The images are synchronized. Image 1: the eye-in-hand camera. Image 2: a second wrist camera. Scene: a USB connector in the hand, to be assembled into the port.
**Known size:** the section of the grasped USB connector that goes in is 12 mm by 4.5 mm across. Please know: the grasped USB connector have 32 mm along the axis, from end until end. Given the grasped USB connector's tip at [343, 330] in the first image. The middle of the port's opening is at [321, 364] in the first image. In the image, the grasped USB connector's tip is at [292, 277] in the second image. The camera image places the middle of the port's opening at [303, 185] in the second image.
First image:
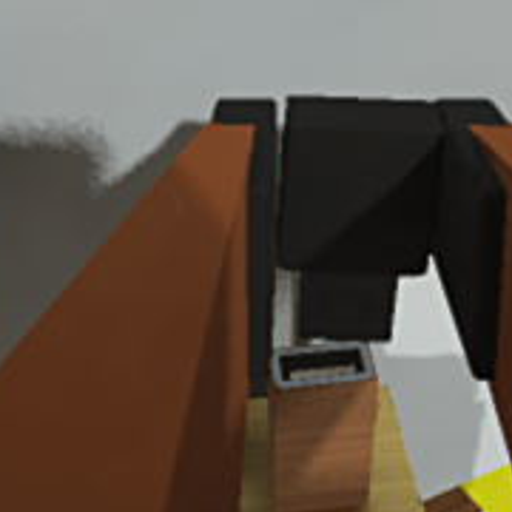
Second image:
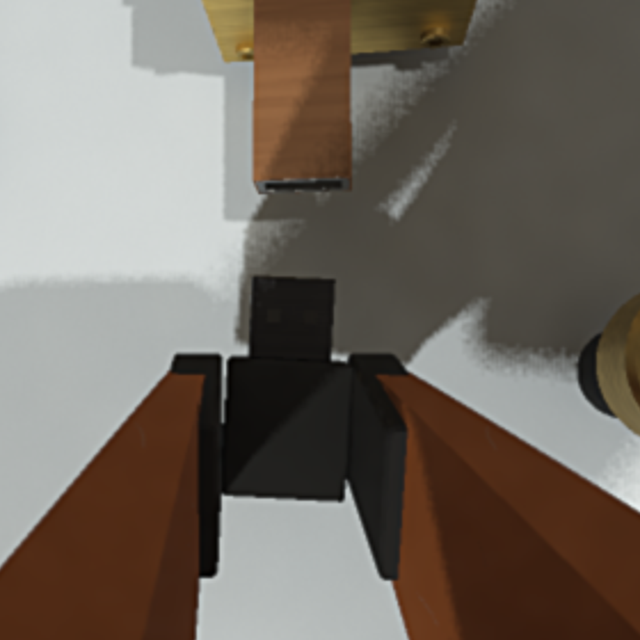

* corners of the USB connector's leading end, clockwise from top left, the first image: [296, 317], [388, 321], [391, 344], [296, 340]
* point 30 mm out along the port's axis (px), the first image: [326, 206]
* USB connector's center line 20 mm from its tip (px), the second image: [285, 413]
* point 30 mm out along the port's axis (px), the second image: [303, 374]
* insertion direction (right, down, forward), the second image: [0.01, -1.00, 0.08]
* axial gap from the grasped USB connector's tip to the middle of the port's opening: 16.2 mm
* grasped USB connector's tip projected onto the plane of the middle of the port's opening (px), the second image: [292, 169]
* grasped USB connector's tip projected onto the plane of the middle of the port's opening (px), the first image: [339, 411]
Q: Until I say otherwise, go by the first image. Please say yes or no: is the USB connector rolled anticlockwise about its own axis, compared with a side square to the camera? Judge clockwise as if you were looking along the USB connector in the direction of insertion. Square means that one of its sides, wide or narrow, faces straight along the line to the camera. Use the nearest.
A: yes
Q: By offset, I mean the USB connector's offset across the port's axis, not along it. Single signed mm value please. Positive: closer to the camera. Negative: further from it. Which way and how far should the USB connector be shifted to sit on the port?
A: -8.1
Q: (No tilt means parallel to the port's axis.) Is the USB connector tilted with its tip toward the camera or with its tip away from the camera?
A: It's tilted 7° with its tip toward the camera.
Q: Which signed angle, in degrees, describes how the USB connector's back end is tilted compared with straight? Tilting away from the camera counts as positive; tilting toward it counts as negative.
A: +7°
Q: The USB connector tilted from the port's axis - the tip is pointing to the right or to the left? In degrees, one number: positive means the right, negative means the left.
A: -2
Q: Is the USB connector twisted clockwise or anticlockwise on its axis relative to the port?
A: clockwise
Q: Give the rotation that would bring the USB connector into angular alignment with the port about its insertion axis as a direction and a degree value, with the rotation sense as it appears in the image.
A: anticlockwise 8 deg
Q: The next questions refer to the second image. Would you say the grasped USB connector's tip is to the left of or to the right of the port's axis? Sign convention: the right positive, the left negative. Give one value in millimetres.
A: -1.6
